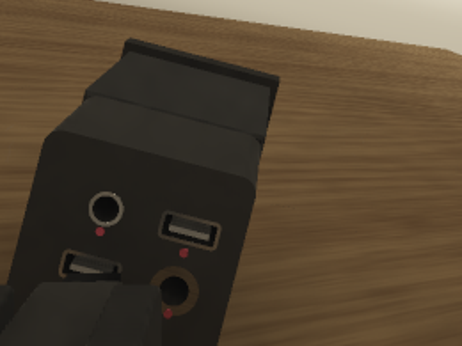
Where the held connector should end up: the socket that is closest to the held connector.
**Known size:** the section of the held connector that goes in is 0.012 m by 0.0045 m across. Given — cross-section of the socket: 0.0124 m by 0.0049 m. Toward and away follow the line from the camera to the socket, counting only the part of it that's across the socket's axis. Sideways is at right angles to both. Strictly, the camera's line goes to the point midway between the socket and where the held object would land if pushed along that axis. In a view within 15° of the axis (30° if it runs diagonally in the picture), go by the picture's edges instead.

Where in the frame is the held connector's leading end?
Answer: [94, 282]
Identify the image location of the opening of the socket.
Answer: [90, 269]
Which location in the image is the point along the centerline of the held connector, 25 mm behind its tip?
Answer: [63, 334]
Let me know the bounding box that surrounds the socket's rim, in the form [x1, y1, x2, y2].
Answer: [61, 252, 118, 286]
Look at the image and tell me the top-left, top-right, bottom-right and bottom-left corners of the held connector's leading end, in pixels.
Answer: [67, 272], [121, 272], [120, 293], [66, 293]
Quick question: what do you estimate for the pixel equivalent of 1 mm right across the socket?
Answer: 4.3
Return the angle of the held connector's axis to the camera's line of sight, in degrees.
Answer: 23°
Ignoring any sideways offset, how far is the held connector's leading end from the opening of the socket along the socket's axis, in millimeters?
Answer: 4.3 mm
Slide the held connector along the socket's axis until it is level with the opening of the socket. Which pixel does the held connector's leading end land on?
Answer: [99, 273]
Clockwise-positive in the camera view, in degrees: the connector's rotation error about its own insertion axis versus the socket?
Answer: -15°
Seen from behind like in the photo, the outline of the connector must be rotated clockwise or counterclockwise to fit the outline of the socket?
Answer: clockwise
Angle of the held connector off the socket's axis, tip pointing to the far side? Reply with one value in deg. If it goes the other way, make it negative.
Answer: +7
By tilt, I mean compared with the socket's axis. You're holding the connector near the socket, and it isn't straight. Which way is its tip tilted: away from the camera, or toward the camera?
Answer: away
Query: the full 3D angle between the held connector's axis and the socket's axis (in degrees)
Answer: 7°
